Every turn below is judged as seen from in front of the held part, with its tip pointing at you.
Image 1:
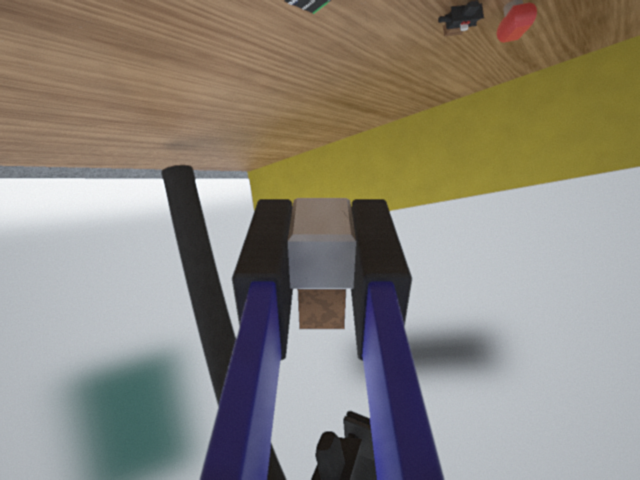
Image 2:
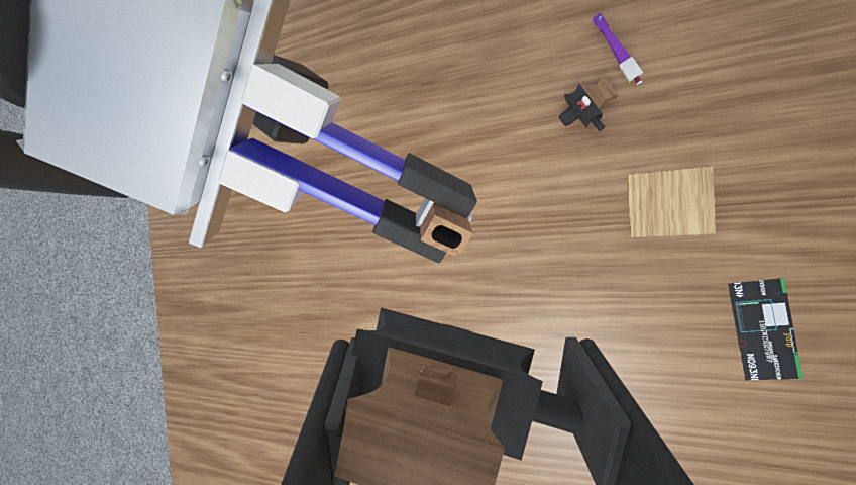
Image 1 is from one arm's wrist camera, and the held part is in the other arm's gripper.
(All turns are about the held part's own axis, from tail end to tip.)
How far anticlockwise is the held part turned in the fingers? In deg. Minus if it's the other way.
12
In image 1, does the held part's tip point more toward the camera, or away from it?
toward
